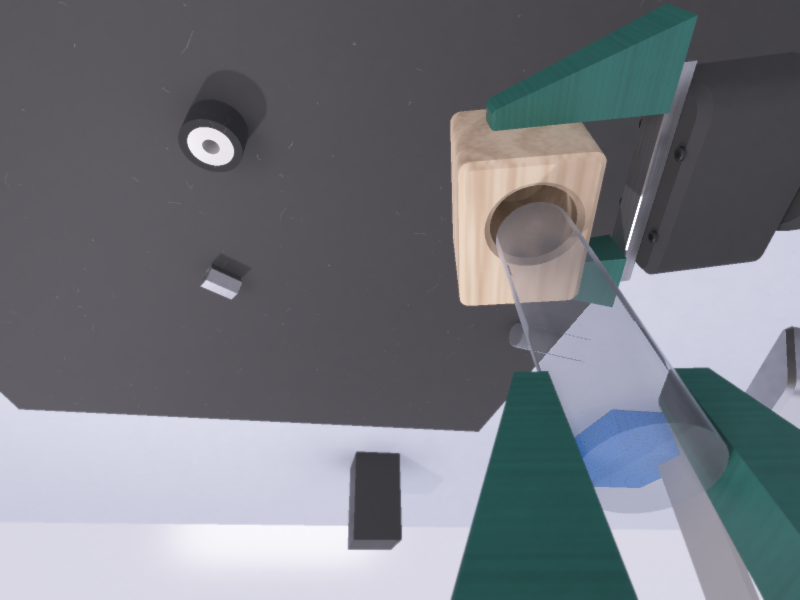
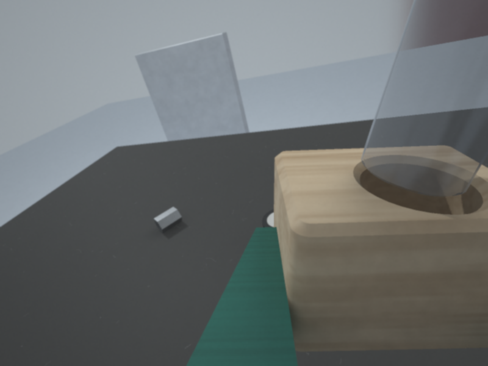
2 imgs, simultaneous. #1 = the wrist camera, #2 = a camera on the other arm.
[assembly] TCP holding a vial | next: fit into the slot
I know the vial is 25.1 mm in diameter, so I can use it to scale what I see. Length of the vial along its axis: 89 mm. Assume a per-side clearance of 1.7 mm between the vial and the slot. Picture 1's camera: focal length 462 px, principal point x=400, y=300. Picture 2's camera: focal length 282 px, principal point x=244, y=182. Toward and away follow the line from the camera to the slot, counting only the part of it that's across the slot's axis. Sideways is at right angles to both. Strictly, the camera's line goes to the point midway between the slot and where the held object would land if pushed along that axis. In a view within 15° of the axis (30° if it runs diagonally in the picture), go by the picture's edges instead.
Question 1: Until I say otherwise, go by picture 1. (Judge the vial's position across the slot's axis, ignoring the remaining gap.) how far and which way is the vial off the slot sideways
1 mm left

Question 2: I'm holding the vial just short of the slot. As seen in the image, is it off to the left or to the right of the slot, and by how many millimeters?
To the left, 1 mm

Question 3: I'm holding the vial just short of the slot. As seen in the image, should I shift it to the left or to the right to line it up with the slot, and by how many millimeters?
To the right, 1 mm

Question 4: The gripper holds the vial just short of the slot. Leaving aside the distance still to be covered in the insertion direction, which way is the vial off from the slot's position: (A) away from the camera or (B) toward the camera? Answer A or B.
A

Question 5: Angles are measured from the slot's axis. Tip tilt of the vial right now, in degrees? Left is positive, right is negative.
+4°

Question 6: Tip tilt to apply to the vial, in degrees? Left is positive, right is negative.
-4°

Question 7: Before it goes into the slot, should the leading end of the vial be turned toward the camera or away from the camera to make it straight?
toward
